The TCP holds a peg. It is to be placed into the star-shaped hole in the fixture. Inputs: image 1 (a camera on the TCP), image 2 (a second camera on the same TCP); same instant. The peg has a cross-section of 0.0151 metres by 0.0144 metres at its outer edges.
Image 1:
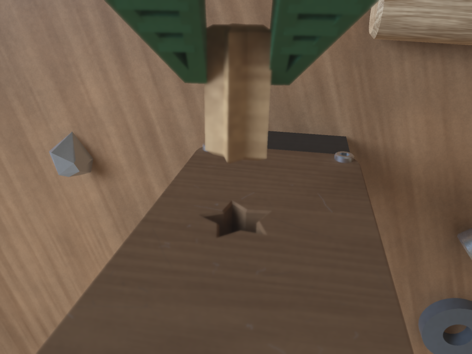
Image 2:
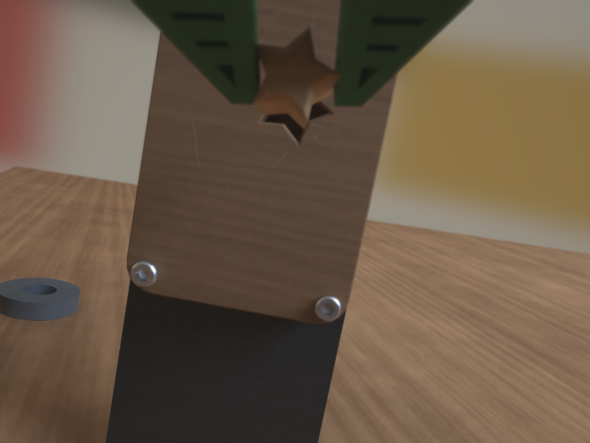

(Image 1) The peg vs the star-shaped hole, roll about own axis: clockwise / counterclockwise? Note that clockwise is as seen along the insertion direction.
counterclockwise
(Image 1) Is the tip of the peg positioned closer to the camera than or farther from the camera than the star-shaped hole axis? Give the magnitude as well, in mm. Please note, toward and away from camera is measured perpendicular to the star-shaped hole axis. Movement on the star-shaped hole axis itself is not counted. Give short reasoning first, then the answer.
Leading end at (238, 154), star-shaped hole at (237, 218)
Gap along the axis ≈ 18.2 mm
Pushed straight in, it lands at (236, 220)
Its miss has a component of 1.9 px closer to the camera
Scale that way ≈ 1.95 px/mm
Offset = 1.9 / 1.95 = 1.0 mm
Final answer: closer, 1.0 mm
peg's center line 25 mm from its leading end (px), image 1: (240, 46)
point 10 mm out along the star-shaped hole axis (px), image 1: (237, 183)
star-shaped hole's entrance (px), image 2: (293, 105)
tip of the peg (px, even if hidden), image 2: (293, 94)
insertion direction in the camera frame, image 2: [0.00, -0.14, 0.99]
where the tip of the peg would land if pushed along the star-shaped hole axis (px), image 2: (294, 101)
